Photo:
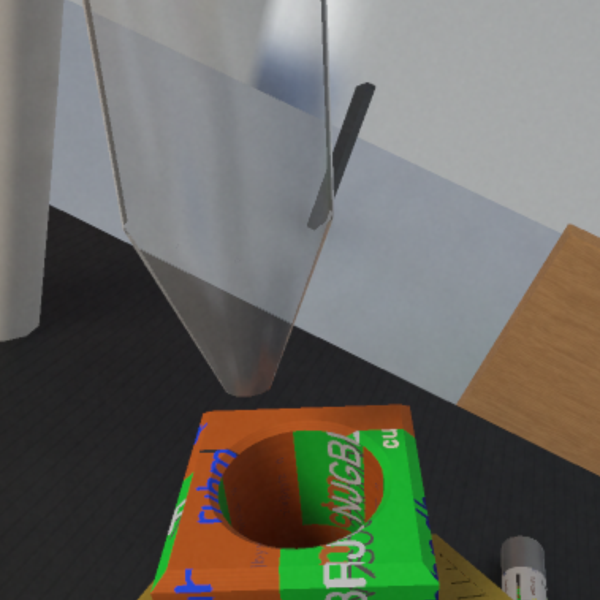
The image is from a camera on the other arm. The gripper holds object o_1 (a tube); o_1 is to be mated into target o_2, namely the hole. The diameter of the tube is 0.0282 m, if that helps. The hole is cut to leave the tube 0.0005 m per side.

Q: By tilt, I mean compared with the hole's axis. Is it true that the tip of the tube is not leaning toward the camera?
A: No
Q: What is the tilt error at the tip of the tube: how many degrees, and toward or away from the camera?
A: 9° toward the camera
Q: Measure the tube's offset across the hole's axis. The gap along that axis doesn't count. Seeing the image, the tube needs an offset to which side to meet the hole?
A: The right
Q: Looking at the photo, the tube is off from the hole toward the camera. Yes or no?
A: Yes
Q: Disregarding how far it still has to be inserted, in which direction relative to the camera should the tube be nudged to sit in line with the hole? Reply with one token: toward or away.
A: away
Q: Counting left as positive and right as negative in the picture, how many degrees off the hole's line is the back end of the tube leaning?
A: -2°
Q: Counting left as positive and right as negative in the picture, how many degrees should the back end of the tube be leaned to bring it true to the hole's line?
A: 2°
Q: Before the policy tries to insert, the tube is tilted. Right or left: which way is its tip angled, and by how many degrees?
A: Left, 2 degrees
